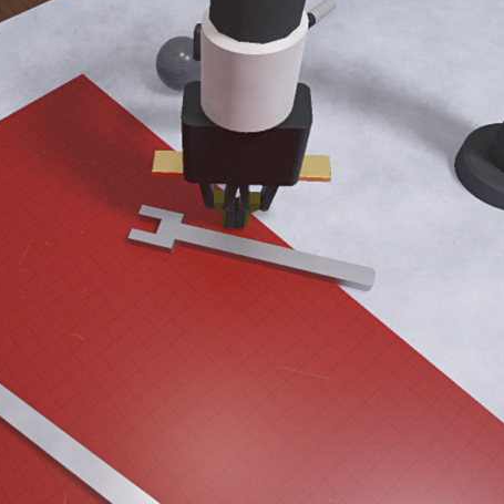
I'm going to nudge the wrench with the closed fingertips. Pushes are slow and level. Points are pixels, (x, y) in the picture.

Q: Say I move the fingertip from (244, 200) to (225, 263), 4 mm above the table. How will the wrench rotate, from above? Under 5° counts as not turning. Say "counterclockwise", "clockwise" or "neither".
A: counterclockwise
